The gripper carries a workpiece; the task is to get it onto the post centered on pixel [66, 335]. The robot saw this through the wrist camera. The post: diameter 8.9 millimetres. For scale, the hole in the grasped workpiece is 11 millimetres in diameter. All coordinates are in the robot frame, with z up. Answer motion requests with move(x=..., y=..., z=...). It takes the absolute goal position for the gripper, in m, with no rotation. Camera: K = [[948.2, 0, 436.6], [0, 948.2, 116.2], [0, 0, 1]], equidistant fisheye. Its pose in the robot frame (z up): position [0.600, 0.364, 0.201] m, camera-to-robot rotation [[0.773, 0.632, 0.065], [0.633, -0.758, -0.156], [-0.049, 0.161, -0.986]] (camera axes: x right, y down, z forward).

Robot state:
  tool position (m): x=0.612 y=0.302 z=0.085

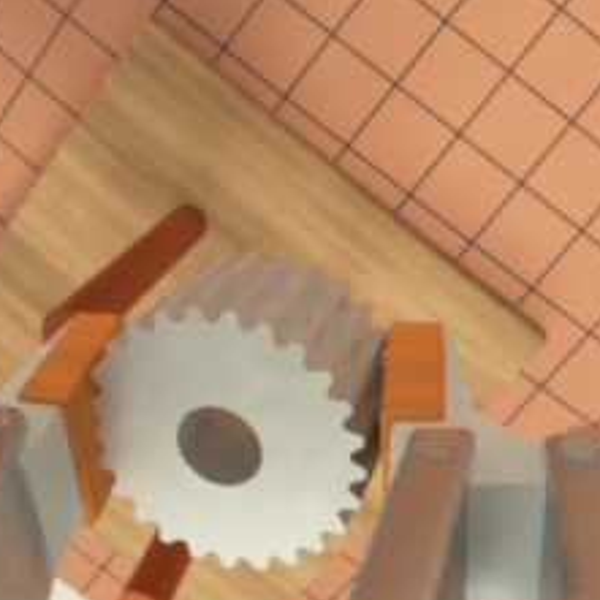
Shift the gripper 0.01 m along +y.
move(x=0.612, y=0.312, z=0.085)
